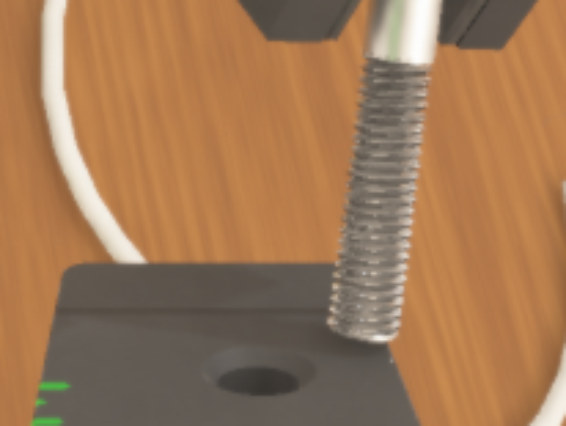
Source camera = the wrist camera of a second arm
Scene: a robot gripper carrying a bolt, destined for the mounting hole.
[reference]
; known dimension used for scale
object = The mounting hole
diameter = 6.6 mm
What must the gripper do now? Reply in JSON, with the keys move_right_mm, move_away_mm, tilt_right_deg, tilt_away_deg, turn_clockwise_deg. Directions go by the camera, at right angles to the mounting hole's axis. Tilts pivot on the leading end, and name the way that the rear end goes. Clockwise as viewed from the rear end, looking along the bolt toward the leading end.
{"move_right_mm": -8.2, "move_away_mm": -6.1, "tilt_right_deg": -5, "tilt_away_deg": -5, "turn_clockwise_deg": 0}
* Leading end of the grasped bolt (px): (362, 330)
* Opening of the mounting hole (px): (258, 370)
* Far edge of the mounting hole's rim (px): (260, 352)
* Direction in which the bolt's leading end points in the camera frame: [-0.11, 0.99, 0.12]
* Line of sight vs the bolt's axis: 73.0°
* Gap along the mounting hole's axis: 1 mm
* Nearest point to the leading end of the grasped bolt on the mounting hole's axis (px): (259, 356)
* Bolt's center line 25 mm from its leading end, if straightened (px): (373, 31)
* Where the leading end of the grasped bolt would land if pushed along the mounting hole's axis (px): (362, 343)
